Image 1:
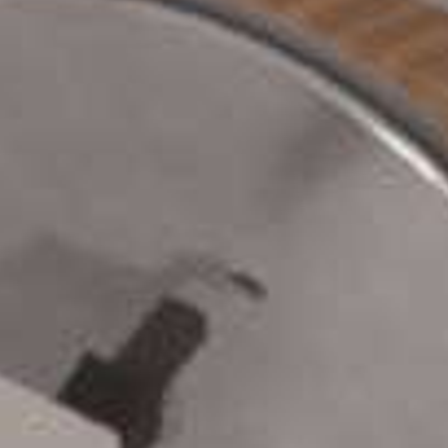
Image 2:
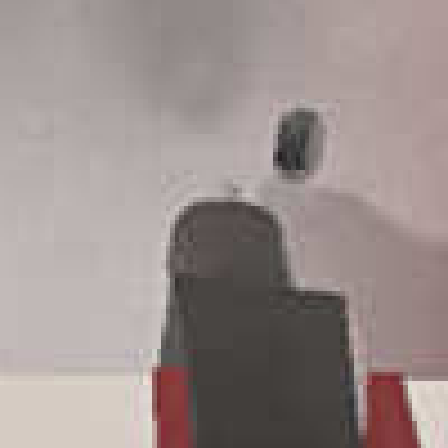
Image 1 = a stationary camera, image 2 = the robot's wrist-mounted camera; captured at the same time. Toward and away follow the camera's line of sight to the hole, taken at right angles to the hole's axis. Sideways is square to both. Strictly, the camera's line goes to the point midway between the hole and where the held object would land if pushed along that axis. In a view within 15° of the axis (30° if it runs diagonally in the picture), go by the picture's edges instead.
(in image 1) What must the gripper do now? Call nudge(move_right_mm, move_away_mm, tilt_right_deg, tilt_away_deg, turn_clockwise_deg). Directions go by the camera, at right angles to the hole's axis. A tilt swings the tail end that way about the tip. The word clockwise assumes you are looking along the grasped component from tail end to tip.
nudge(4.4, 6.1, 0, 0, 0)
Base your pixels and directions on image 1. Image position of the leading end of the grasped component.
[205, 291]
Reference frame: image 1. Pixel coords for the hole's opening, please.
[247, 286]
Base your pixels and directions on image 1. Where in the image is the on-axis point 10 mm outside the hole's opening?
[214, 328]
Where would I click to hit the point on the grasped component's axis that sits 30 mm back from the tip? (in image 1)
[101, 422]
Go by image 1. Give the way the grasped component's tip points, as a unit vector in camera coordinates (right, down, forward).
[0.52, -0.61, 0.60]
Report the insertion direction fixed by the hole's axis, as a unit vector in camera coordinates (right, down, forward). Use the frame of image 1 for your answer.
[0.52, -0.61, 0.60]
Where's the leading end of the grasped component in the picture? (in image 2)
[219, 213]
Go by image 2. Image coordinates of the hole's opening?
[299, 145]
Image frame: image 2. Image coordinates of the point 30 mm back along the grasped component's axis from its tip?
[251, 429]
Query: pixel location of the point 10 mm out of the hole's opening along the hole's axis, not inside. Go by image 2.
[313, 198]
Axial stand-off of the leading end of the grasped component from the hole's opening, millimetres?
10.3 mm
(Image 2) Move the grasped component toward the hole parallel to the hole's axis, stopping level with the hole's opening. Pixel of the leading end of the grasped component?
[210, 158]
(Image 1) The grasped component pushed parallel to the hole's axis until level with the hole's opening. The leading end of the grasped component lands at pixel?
[239, 248]
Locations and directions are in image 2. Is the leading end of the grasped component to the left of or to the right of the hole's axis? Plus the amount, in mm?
left, 7.5 mm
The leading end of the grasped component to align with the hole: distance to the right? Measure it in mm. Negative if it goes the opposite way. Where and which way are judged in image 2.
7.5
